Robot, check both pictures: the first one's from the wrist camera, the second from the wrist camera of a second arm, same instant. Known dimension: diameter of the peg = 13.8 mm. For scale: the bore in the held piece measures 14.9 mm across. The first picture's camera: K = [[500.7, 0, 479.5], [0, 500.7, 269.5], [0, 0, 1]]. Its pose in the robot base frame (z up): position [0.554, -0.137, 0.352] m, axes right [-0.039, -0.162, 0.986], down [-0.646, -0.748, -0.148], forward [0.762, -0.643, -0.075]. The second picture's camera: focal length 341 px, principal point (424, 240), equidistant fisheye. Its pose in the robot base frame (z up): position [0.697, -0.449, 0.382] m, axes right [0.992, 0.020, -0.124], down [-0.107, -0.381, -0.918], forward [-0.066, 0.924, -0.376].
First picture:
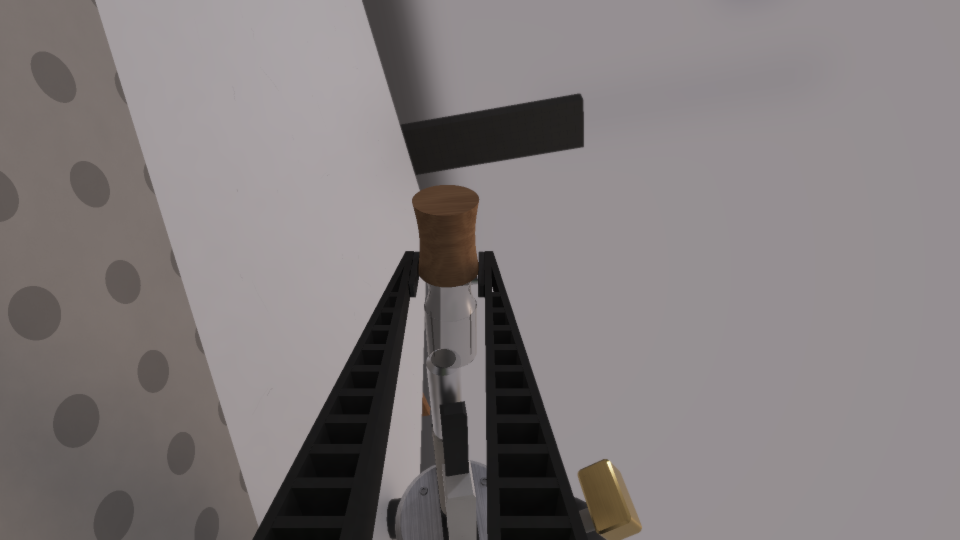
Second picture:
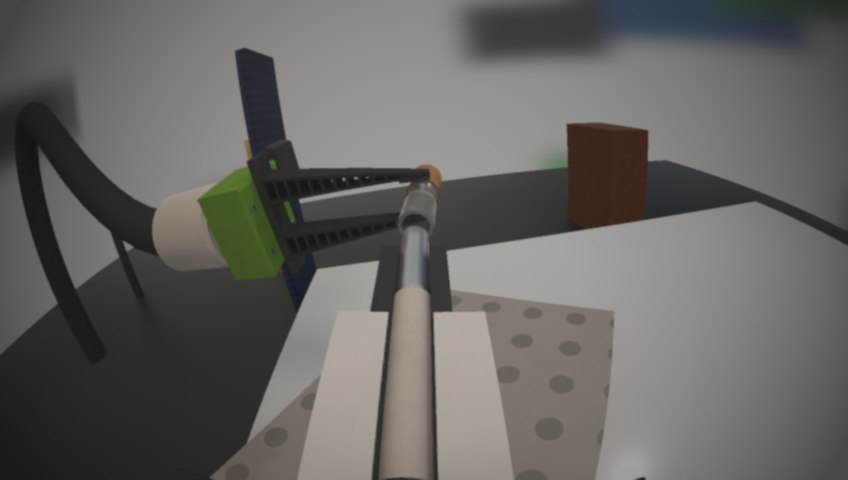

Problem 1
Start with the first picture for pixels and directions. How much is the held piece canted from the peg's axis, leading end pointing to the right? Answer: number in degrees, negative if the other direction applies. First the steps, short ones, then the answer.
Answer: Leading end at (452, 351)
50 mm back along its center line: (447, 241)
If it were straight, that would be at (447, 249)
The difference has a component of 1.2 px to the right
At about 3.07 px/mm, that's 1.2 / 3.07 = 0.4 mm
Its back end leans asin(0.4 / 50) = 0° that way
So: 0
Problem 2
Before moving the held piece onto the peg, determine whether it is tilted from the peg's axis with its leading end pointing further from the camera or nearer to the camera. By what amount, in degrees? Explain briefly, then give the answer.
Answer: If it were straight, the held piece would be seen about 41° from end-on
It's seen about 46° from end-on
Its back end leans 46 - 41 = 5° further from the camera, so its leading end points nearer to the camera
So: nearer, 5 degrees
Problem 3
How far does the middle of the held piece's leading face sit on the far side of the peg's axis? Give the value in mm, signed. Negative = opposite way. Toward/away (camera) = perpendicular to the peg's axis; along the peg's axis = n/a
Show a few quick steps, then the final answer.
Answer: The first picture: leading end at (452, 351), peg at (443, 358)
The second picture: leading end at (415, 226), peg at (415, 235)
Let g be the gap along the axis, d the offset away from the first picture's camera, and s the offset to the right in the first picture
s ≈ 3.7 mm
In the first picture it looks 2.5 mm out along the axis: 0.64 g + 0.77 d - 0.01 s = 2.5
In the second picture it looks 0.0 mm across the axis (right is positive): 0.99 d - 0.12 s = 0.0
Solving: g = 3.4 mm, d = 0.4 mm
So: 0.4
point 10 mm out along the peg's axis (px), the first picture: (442, 341)
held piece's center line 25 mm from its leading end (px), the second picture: (420, 204)
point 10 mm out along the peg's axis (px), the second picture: (415, 226)
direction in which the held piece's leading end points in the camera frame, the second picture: [-0.09, 0.53, -0.84]
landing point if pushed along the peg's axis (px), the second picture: (415, 229)
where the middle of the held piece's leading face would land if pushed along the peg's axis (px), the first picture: (452, 356)
